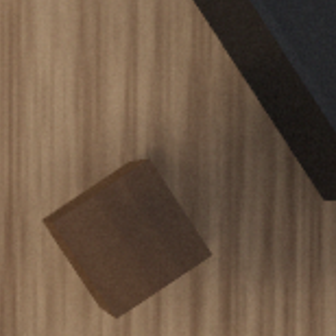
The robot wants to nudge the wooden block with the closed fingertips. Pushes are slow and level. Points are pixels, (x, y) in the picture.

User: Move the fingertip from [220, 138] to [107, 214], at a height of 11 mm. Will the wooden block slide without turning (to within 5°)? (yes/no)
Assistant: no
